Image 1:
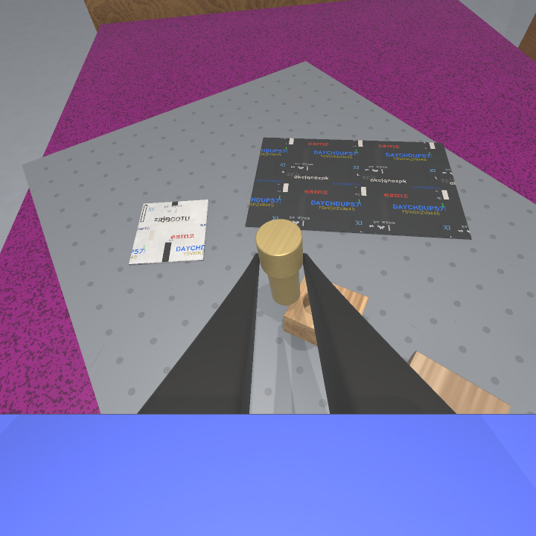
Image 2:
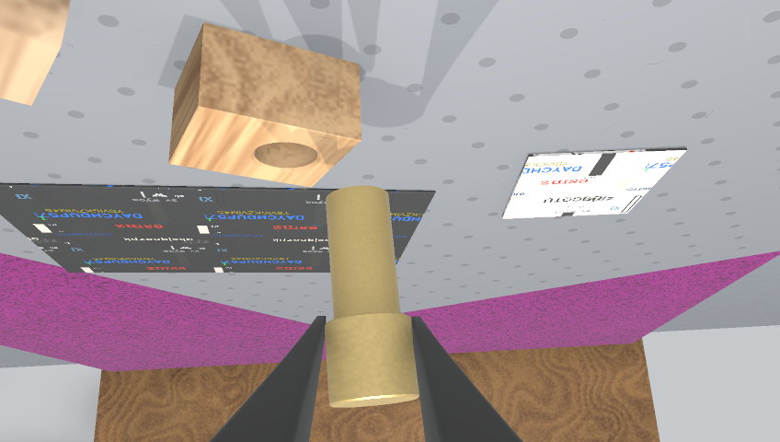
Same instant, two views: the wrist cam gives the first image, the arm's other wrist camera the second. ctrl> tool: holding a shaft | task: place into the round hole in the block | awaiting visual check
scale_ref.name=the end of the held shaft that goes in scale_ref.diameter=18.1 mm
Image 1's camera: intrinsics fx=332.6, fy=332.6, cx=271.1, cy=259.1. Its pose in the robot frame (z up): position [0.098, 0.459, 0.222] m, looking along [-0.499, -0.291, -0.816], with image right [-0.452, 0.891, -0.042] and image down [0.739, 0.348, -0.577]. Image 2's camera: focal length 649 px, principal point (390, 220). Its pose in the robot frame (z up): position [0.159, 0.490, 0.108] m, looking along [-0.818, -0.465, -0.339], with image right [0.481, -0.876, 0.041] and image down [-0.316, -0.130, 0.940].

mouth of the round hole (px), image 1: (316, 301)
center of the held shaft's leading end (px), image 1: (285, 292)
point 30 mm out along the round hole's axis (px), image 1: (320, 277)
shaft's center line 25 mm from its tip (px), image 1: (283, 271)
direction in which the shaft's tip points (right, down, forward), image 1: [0.10, 0.57, 0.82]
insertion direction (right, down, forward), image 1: [0.04, 0.58, 0.82]
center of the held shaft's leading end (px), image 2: (357, 198)
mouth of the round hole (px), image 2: (285, 157)
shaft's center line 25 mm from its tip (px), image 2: (364, 282)
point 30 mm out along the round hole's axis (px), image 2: (284, 256)
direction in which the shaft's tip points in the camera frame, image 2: [-0.10, -0.94, 0.34]
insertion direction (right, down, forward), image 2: [-0.04, -0.94, 0.34]
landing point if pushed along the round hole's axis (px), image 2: (356, 155)
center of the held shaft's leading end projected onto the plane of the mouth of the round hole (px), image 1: (286, 302)
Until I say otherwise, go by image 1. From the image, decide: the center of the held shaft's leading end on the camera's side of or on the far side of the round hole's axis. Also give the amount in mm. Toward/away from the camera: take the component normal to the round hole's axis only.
2.6 mm to the camera's side
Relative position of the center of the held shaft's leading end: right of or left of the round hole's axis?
left
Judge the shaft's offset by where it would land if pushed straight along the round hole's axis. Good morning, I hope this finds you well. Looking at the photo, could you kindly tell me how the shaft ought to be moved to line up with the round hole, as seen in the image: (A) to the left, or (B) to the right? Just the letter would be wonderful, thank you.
B
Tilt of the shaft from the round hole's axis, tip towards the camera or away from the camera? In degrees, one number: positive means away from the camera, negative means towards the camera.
1
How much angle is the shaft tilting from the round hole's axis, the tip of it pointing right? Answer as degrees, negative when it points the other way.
3
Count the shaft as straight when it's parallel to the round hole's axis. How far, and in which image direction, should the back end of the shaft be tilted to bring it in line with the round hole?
3° to the right
